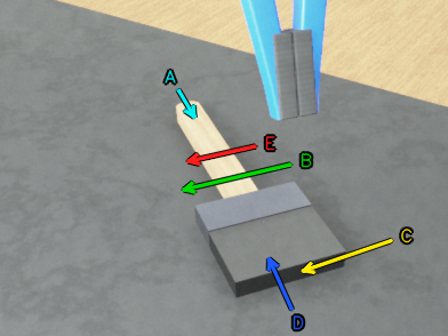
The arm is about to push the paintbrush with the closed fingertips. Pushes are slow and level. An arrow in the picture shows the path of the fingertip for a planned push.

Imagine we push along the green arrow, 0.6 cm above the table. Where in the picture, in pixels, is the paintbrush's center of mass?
(246, 202)

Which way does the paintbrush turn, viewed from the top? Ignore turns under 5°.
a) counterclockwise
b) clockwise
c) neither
a
